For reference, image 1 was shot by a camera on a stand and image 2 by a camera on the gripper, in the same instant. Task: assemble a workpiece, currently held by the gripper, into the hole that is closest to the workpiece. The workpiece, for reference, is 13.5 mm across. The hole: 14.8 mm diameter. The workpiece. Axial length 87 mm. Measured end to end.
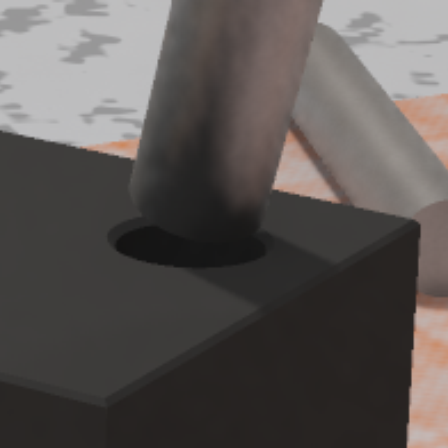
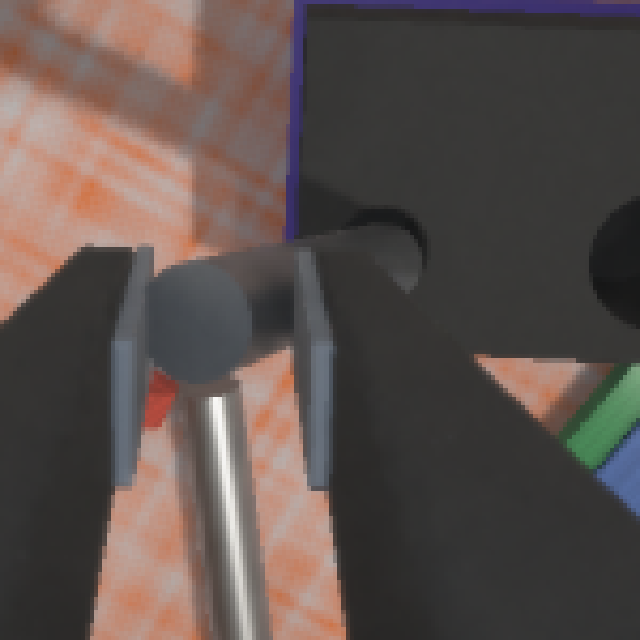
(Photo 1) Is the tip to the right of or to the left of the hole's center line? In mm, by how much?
Right, 0.5 mm

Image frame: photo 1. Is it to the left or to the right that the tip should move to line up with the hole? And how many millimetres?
Left, 0.5 mm

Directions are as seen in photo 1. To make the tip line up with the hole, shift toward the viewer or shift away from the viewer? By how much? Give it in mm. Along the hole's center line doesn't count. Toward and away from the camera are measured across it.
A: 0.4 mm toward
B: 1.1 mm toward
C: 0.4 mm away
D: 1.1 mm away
B

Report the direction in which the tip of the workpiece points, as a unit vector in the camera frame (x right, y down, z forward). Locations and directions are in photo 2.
[0.34, -0.02, 0.94]

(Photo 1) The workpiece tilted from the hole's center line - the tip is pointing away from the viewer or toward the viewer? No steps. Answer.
Away

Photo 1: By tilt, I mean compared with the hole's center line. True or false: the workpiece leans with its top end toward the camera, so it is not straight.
True

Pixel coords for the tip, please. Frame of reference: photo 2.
[384, 261]

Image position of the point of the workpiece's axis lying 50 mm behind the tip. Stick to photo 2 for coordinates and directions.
[296, 289]

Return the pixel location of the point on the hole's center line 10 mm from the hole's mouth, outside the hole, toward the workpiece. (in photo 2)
[386, 264]

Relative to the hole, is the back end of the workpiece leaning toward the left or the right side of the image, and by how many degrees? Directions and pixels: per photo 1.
Toward the right side, 11 degrees

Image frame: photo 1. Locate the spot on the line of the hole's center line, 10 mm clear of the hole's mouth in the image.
[193, 138]

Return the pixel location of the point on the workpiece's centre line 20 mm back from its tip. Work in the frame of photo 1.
[241, 22]

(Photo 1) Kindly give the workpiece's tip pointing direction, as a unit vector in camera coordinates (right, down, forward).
[-0.24, 0.67, 0.71]

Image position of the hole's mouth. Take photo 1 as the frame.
[190, 239]

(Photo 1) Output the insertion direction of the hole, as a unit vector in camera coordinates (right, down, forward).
[-0.05, 0.86, 0.50]

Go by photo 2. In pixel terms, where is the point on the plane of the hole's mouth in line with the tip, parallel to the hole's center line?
[382, 256]

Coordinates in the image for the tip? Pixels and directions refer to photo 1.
[197, 200]

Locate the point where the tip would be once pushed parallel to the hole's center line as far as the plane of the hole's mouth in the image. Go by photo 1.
[196, 236]

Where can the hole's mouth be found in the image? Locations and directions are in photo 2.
[382, 249]

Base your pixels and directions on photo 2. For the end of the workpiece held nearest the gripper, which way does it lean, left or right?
left
